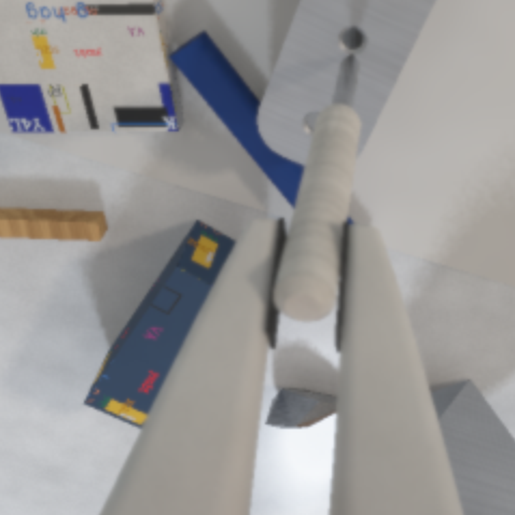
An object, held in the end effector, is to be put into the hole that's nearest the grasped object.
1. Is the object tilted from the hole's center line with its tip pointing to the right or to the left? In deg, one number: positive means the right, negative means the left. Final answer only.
1
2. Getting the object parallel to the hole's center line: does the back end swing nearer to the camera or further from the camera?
nearer
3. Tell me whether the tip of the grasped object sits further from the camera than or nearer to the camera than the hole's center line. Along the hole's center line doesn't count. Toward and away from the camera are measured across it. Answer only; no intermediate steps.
further
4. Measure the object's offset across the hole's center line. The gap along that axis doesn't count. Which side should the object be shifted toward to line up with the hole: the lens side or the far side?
the lens side
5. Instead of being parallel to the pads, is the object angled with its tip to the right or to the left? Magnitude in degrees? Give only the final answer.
2° right
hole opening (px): (352, 40)
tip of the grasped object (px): (352, 54)
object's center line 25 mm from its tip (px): (343, 97)
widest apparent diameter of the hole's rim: 22 px
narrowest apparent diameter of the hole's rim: 21 px
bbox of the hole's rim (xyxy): [341, 29, 363, 51]
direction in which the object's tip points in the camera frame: [0.03, -0.61, 0.79]
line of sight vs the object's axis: 23°
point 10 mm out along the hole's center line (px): (350, 53)
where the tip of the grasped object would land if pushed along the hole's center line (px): (352, 53)
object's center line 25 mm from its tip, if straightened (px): (346, 92)
